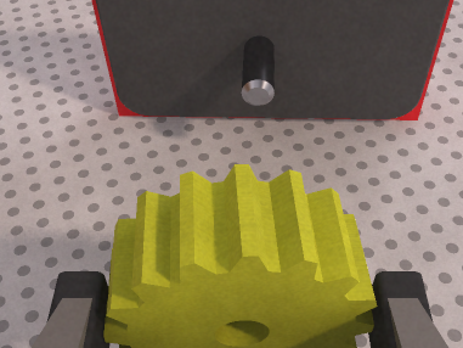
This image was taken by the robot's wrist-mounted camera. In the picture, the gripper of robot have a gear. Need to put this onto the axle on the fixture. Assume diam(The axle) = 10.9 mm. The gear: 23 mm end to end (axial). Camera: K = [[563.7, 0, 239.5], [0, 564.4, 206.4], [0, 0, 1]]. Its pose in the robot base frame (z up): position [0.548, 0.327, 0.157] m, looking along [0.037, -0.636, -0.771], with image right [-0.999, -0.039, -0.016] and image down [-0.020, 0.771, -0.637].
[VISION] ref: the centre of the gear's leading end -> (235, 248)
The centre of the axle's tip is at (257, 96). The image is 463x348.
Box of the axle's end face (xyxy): [246, 87, 268, 105]
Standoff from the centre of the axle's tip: 68 mm
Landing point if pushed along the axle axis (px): (244, 75)
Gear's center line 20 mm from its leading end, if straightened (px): (231, 323)
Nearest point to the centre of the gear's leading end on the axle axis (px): (252, 268)

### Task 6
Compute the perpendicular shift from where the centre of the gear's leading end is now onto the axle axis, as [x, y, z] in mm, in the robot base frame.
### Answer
[-4.2, 0.0, -8.4]

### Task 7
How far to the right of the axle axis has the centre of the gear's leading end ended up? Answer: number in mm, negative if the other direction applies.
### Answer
-4

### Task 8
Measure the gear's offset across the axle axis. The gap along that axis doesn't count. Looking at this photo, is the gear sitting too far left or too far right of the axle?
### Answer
It's sitting too far left.

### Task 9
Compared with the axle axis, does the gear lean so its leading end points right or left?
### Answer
Left

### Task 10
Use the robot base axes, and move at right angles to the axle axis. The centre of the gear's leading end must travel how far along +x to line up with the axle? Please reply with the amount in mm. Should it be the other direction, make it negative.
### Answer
-4

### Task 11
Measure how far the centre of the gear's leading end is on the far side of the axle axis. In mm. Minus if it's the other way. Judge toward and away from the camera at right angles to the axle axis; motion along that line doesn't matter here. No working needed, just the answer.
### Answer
-8

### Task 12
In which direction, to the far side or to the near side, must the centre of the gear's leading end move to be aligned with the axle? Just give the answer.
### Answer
Far side
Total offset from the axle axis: 9 mm
